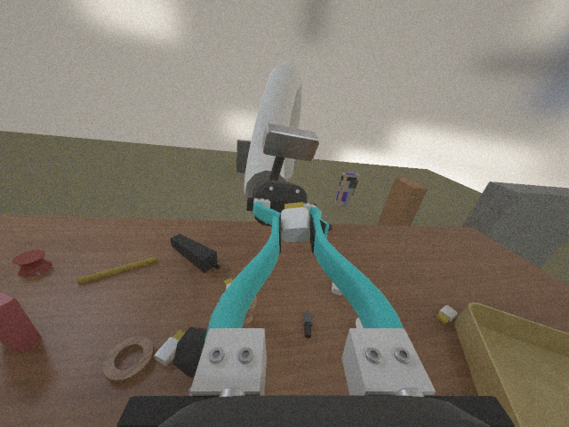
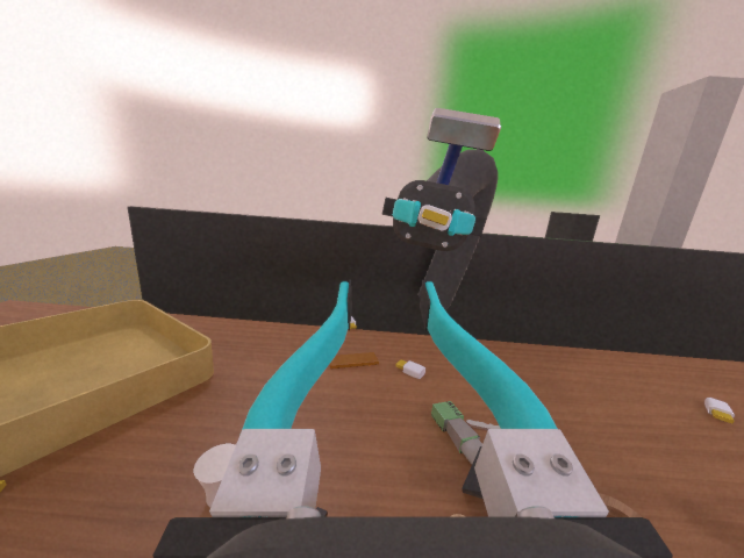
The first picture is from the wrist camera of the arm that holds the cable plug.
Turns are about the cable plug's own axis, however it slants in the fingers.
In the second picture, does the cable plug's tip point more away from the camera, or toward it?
toward

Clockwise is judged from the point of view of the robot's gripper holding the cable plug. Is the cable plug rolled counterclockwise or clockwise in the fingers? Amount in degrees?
counterclockwise, 7°

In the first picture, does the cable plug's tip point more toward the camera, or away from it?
away
